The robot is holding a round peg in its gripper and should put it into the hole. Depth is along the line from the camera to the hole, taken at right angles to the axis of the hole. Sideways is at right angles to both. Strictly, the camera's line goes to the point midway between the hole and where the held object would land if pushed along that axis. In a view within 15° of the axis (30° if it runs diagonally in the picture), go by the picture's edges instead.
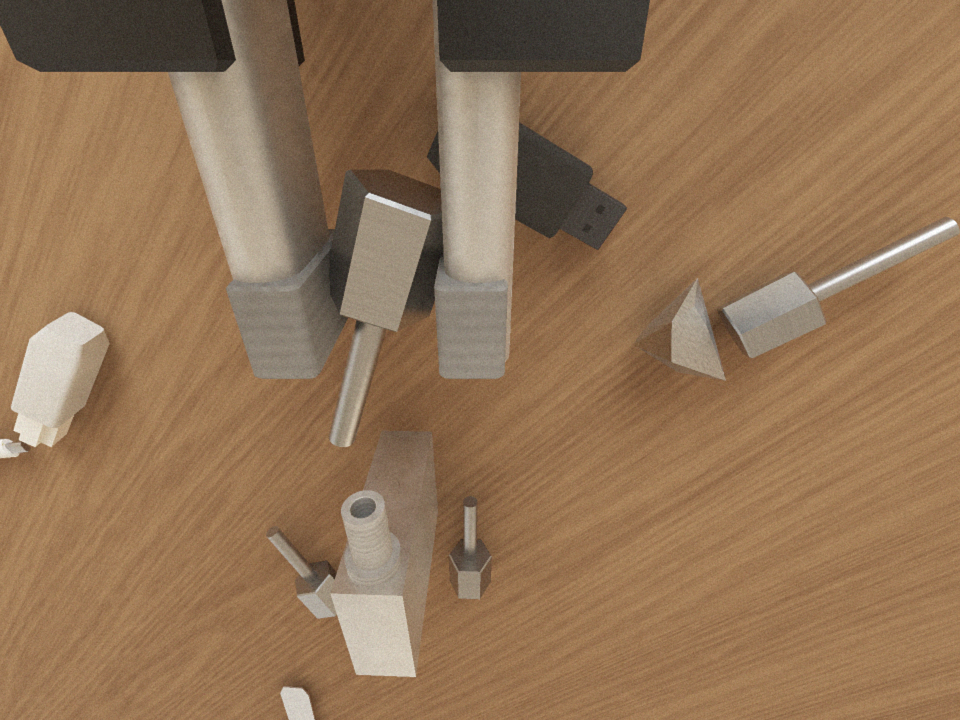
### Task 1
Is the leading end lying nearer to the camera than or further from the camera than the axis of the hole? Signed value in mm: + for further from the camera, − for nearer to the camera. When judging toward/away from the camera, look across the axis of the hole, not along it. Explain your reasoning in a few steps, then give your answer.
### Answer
Leading end at (341, 437), hole at (363, 507)
Gap along the axis ≈ 23.2 mm
Pushed straight in, it lands at (358, 512)
Its miss has a component of 3.9 px nearer to the camera
Scale that way ≈ 3.38 px/mm
Offset = 3.9 / 3.38 = 1.2 mm
Answer: -1.2
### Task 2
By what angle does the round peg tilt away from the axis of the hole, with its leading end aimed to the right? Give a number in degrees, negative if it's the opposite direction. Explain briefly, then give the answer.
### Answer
Leading end at (341, 437)
50 mm back along its center line: (405, 198)
If it were straight, that would be at (284, 175)
The difference has a component of 111.3 px to the right
At about 7.14 px/mm, that's 111.3 / 7.14 = 15.6 mm
Its tail end leans asin(15.6 / 50) = 18° that way, so its leading end points to the left
Answer: -18
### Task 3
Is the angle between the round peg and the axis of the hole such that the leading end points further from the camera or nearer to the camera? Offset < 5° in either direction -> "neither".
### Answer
Further
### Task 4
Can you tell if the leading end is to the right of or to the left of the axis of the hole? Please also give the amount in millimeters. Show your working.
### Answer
Leading end at (341, 437), hole at (363, 507)
Gap along the axis ≈ 23.2 mm
Pushed straight in, it lands at (358, 512)
Its miss has a component of 5.6 px to the left
Scale that way ≈ 4.56 px/mm
Offset = 5.6 / 4.56 = 1.2 mm
Answer: 1.2 mm left
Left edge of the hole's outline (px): (350, 510)
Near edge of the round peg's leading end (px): (343, 447)
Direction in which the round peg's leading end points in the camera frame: [-0.34, 0.78, 0.53]
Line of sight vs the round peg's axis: 44°
